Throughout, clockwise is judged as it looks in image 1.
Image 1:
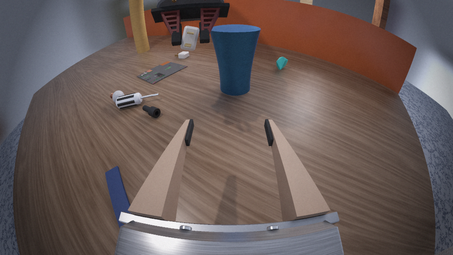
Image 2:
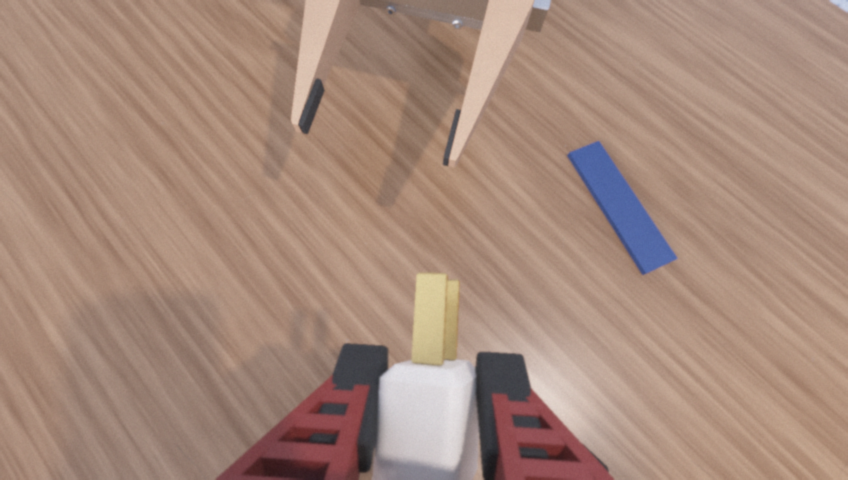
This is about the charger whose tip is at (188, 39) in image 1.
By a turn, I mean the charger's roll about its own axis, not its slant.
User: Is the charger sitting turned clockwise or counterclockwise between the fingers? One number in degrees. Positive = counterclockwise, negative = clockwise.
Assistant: -15
